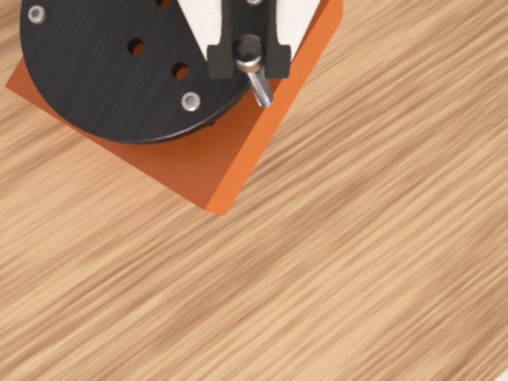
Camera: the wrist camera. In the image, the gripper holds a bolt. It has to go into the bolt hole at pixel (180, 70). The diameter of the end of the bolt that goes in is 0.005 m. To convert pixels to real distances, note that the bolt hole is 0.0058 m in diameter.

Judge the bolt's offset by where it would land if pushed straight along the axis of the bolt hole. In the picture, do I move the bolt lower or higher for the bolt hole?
Move it higher in the picture.

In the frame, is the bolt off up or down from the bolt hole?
down

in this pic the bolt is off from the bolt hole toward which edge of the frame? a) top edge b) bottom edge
b

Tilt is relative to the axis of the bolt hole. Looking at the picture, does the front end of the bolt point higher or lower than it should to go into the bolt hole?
lower

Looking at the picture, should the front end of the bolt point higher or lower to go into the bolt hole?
higher

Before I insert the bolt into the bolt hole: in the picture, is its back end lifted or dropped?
Lifted

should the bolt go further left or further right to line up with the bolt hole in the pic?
further left
